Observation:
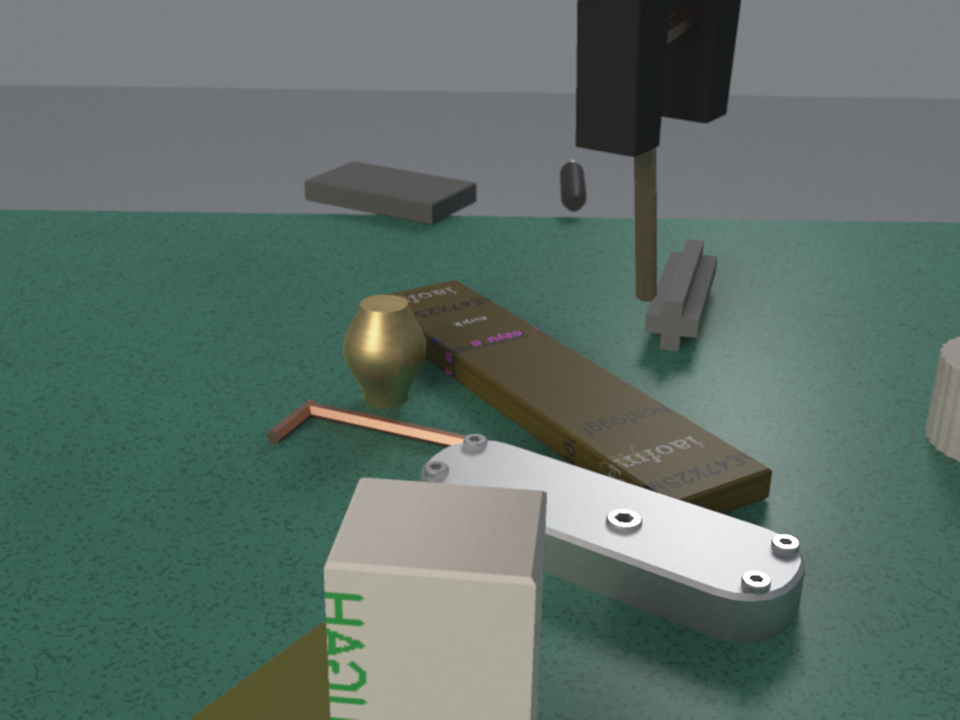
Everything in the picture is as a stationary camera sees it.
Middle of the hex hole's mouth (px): (624, 517)
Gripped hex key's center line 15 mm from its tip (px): (645, 222)
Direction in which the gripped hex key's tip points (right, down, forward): [0.08, 0.83, 0.55]
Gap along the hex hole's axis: 46 mm
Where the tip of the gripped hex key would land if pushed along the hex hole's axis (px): (629, 516)
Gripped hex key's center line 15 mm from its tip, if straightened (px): (652, 217)
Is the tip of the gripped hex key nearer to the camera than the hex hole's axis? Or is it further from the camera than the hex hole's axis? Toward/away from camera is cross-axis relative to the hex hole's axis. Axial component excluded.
Further
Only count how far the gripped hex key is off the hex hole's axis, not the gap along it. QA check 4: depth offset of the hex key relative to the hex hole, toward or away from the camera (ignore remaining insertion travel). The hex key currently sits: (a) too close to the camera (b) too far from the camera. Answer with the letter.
b
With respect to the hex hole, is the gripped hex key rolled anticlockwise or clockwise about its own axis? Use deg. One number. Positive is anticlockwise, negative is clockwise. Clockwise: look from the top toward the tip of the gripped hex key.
0
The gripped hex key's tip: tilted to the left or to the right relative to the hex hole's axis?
Right
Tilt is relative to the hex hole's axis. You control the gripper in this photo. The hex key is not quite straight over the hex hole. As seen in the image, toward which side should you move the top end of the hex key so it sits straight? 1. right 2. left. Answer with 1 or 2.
1
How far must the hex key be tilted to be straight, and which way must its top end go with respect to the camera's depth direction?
10 degrees, top end away from the camera
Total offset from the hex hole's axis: 1 mm
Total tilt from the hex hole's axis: 10°
